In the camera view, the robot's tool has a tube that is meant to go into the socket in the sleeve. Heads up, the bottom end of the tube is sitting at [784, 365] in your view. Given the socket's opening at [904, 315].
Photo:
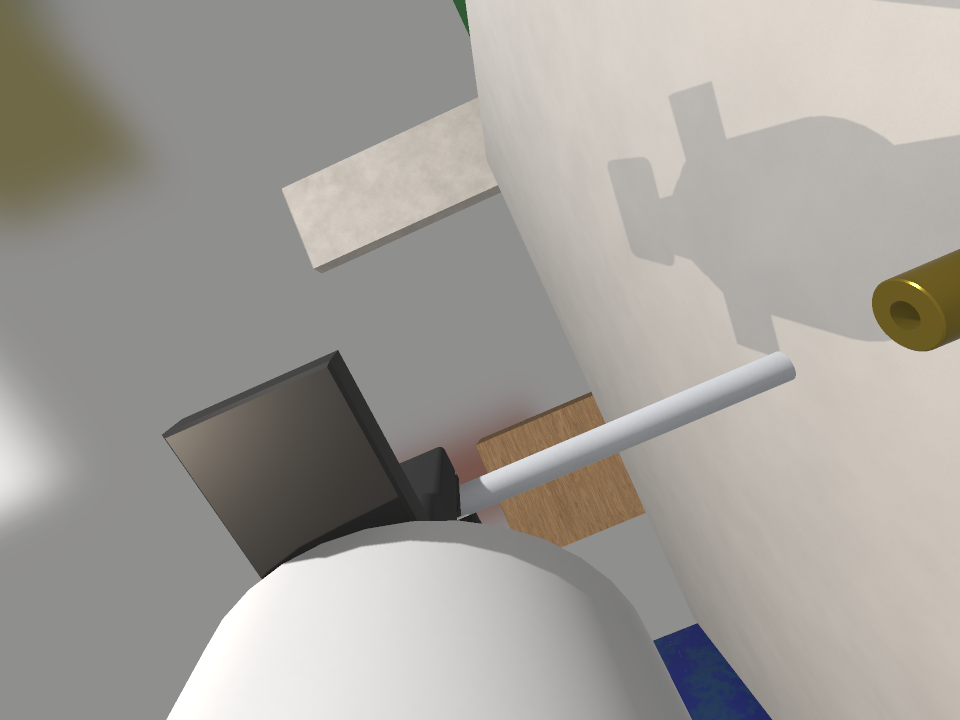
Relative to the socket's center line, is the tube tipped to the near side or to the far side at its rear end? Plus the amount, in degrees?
0°

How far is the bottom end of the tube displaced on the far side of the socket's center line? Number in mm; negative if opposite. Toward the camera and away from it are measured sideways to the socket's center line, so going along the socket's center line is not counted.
0

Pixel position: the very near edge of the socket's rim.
[916, 310]

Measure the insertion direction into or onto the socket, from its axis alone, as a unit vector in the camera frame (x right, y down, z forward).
[0.92, -0.40, -0.05]

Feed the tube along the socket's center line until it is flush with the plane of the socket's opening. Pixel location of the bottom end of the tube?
[904, 315]

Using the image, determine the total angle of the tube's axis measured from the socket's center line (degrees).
0

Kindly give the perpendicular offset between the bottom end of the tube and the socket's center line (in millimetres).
0
